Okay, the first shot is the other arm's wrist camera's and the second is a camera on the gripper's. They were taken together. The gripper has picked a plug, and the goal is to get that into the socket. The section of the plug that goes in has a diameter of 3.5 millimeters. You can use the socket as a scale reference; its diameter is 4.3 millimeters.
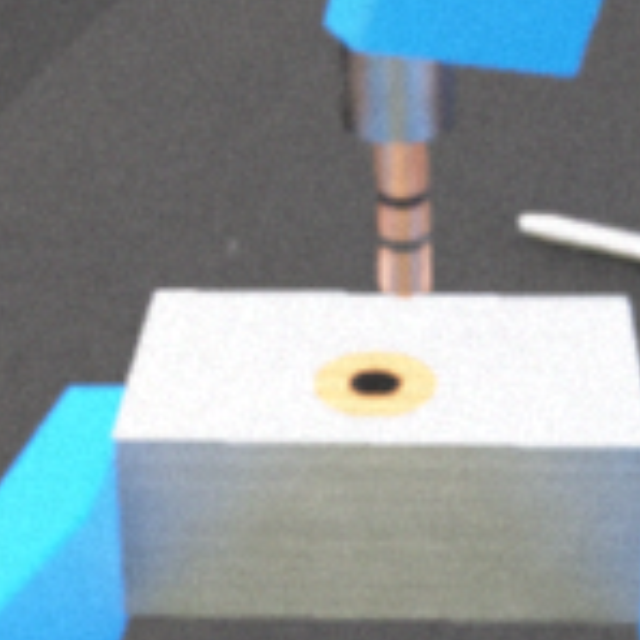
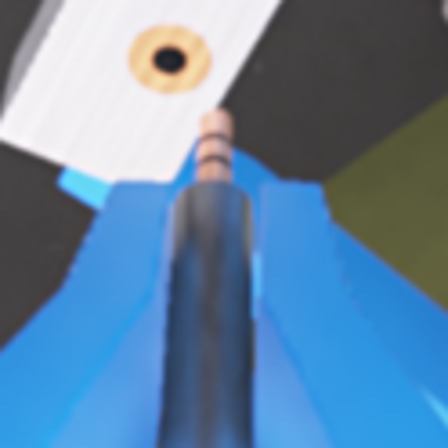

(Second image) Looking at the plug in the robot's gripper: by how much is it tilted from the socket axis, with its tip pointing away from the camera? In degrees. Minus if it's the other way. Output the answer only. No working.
-3

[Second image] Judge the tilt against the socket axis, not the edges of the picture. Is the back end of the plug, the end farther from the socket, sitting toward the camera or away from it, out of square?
Away from it

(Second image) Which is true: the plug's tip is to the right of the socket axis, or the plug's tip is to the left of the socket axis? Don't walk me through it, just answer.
Right

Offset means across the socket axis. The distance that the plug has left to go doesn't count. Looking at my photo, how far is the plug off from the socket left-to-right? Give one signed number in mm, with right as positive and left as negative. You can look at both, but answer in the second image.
+5.5 mm
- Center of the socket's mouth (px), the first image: [375, 383]
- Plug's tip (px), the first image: [405, 291]
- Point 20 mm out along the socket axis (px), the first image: [375, 146]
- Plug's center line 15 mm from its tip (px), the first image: [399, 104]
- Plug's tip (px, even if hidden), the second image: [215, 119]
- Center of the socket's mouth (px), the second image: [169, 59]
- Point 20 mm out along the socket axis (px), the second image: [157, 172]
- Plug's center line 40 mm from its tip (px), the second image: [207, 425]
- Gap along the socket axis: 10.9 mm
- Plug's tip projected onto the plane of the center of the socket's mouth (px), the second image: [218, 60]
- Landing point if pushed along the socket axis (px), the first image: [405, 420]
